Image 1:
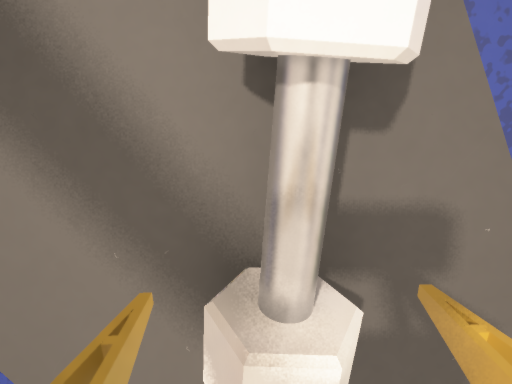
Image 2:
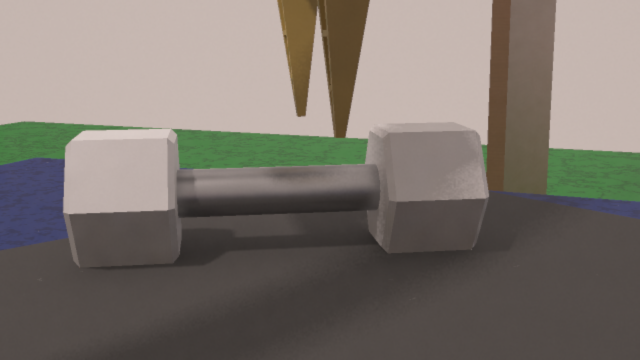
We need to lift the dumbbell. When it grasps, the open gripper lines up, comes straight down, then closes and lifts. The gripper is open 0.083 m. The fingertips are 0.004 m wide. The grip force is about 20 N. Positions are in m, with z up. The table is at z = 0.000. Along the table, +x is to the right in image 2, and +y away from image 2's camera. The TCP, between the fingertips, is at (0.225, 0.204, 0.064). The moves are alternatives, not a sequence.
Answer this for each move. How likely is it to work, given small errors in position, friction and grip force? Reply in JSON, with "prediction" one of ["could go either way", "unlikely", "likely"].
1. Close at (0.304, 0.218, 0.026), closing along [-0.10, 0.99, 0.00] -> {"prediction": "unlikely"}
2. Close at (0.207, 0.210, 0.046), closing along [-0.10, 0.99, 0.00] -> {"prediction": "unlikely"}
